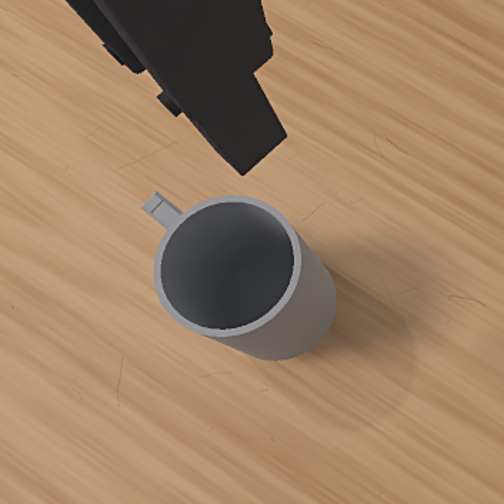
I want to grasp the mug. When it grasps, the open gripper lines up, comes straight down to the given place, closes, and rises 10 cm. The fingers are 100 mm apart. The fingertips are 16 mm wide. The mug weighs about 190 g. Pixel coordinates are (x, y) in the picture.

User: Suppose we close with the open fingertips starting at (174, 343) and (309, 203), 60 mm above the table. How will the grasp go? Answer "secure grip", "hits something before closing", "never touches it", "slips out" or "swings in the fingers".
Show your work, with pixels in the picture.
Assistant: Way in: clear.
The fingers overlap it by 25 mm from their tips.
Width at the pads: 70 mm
Once gripped, the pads press on it head-on.
Weight: about 190 g
Center of mass: (251, 281), 4 mm horizontally from the middle of where it's gripped
The pads can hold that.
Answer: secure grip
